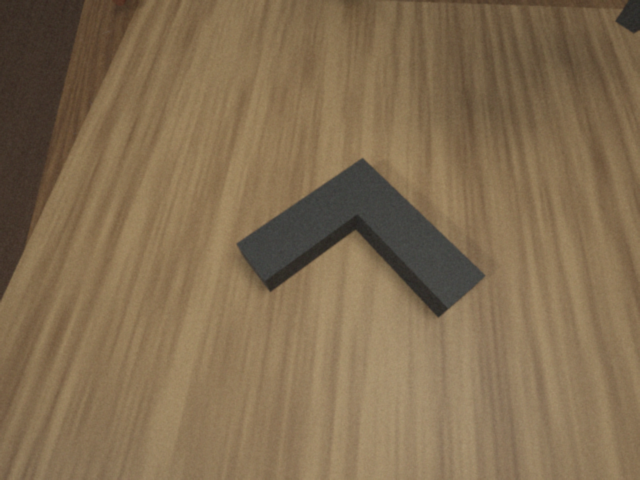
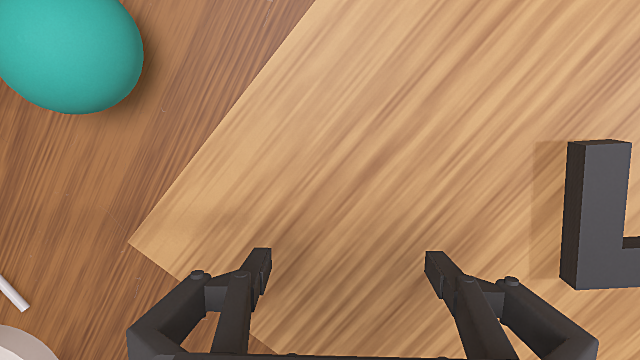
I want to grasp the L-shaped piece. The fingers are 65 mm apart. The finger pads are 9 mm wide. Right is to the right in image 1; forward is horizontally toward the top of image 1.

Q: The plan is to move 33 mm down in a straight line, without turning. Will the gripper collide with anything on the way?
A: No
